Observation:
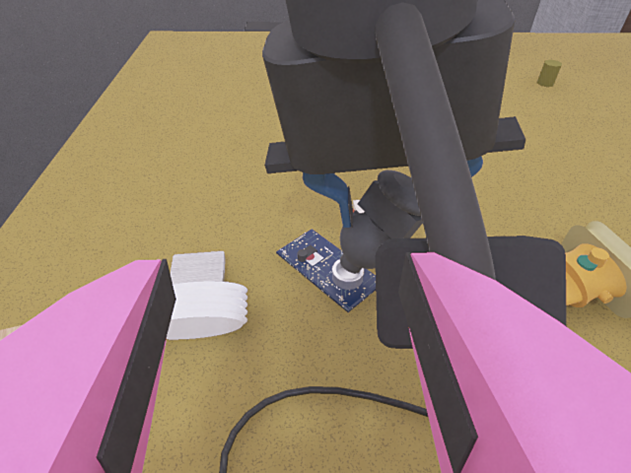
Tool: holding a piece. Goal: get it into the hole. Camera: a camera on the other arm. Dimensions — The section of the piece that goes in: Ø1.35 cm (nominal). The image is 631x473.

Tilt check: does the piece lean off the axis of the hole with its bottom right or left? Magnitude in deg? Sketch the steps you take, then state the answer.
Bottom at (349, 265)
50 mm back along its center line: (401, 198)
If it were straight, that would be at (355, 196)
The difference has a component of 46.7 px right
At about 2.04 px/mm, that's 46.7 / 2.04 = 22.9 mm
Its top leans asin(22.9 / 50) = 27° that way, so its bottom points left
Answer: 27° left
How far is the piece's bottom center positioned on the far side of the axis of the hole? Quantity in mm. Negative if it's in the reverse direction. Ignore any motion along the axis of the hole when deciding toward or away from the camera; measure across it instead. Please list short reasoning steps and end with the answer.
Bottom at (349, 265), hole at (348, 268)
Gap along the axis ≈ 9.8 mm
Pushed straight in, it lands at (348, 276)
Its miss has a component of 7.6 px closer to the camera
Scale that way ≈ 1.29 px/mm
Offset = 7.6 / 1.29 = 5.9 mm
Answer: -5.9
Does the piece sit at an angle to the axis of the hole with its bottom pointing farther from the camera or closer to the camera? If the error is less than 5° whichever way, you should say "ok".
closer
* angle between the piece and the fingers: 40°
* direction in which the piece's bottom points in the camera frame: [-0.48, 0.71, 0.51]
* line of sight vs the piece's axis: 59°
